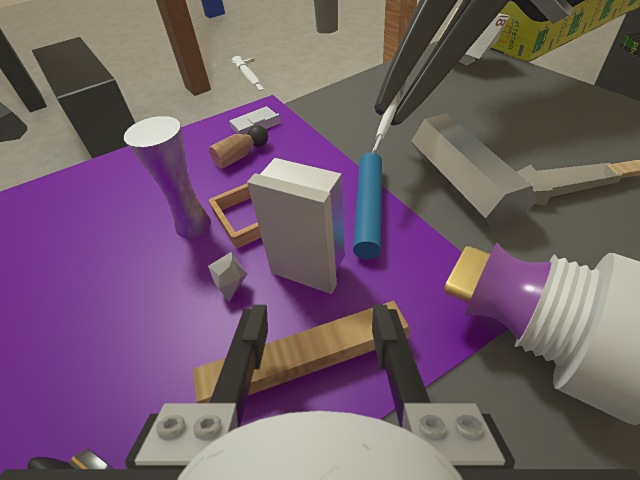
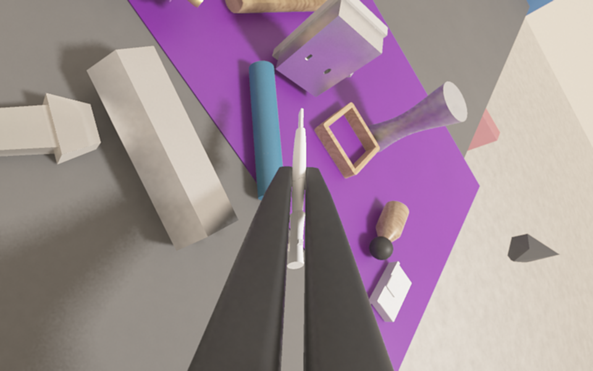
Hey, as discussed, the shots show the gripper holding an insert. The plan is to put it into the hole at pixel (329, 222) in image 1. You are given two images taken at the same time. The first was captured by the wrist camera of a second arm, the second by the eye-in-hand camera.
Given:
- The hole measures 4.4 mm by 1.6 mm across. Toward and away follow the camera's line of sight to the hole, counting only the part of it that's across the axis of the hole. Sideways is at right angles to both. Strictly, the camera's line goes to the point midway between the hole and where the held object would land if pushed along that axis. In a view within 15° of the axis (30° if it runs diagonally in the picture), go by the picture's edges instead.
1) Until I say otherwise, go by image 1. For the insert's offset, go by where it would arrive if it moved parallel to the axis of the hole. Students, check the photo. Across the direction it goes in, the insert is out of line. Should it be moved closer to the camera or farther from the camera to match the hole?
Farther
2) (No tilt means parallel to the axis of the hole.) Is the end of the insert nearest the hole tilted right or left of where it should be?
right
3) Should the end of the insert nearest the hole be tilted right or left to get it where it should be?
left
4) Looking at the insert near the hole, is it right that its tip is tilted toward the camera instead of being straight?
No
